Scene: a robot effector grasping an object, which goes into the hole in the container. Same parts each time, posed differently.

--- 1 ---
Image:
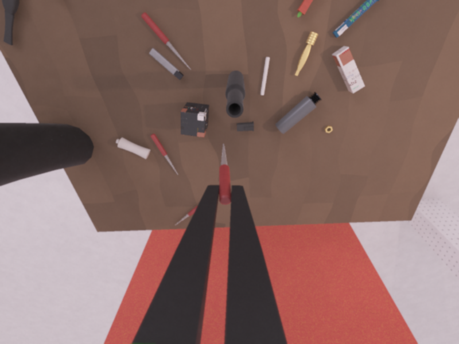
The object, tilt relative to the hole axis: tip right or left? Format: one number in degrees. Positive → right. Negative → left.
-4
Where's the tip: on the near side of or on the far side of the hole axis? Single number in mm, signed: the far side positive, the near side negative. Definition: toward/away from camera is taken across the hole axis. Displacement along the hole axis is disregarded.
31
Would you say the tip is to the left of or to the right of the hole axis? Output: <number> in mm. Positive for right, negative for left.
-7
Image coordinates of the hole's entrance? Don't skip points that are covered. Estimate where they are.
(234, 109)

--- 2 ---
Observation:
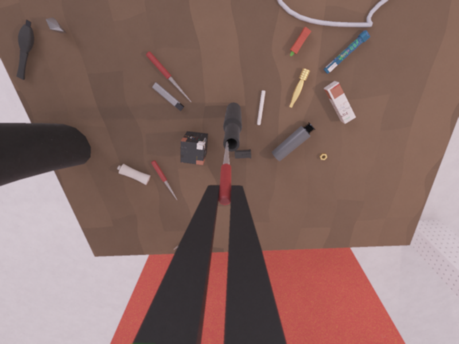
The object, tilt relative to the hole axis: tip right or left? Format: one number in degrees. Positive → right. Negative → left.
-2
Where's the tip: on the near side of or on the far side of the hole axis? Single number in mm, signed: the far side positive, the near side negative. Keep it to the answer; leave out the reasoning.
-2
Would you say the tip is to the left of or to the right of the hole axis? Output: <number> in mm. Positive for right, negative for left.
-4
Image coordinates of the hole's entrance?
(231, 143)

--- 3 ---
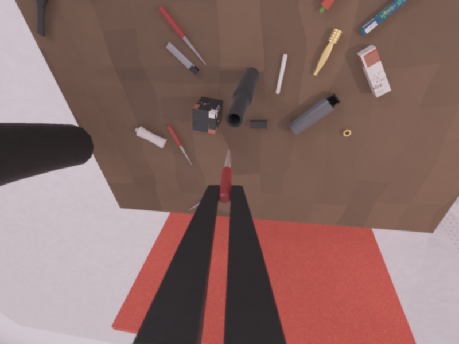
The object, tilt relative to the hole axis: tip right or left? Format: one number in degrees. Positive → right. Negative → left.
-5
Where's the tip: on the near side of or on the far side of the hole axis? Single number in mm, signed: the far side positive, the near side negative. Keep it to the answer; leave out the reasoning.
28
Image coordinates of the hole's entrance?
(234, 119)

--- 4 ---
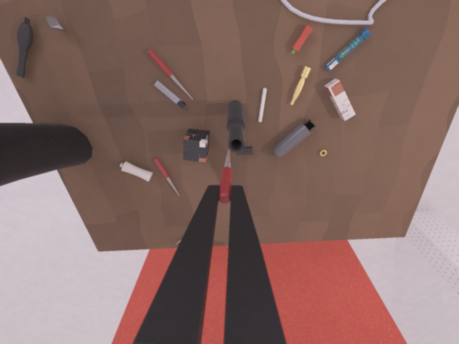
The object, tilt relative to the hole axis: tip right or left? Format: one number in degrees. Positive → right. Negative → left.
1
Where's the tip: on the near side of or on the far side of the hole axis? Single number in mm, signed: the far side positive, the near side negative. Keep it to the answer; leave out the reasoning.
3
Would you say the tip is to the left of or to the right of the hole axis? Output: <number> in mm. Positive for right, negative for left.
-7
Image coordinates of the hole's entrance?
(236, 144)

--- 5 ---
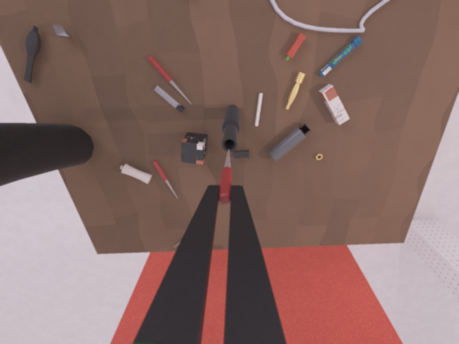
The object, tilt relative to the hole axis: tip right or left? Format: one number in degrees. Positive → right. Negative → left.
0
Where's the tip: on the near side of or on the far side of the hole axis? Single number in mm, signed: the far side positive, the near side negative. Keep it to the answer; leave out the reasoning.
0
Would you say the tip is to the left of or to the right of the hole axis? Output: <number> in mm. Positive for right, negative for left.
0
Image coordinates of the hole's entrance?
(229, 144)

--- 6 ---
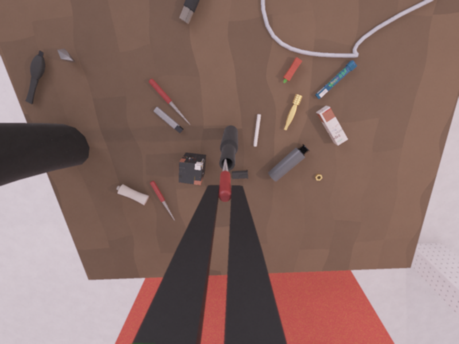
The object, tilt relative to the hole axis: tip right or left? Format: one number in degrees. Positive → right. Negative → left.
-2
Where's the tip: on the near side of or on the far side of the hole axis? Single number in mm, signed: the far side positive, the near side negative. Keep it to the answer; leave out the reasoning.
-5
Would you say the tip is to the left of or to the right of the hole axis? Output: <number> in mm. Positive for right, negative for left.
-2
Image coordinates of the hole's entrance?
(227, 163)

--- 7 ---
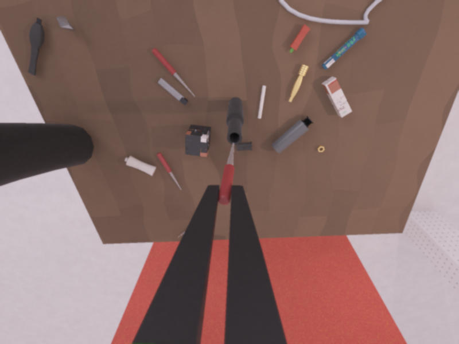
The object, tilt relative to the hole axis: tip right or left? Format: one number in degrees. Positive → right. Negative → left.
3
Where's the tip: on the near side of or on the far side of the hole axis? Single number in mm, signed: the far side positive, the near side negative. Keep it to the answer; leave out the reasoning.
-3
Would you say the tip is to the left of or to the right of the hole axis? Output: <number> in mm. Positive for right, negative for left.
-1
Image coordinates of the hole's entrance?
(234, 137)

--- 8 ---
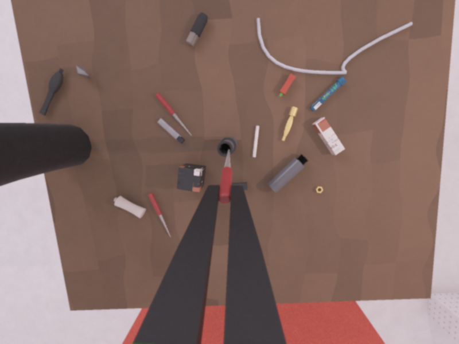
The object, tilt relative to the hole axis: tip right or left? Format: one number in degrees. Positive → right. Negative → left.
-1
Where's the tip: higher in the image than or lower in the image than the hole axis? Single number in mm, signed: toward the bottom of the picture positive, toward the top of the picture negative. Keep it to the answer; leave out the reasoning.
0
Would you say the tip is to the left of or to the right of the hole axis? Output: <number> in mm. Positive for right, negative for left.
4
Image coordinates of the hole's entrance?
(224, 148)
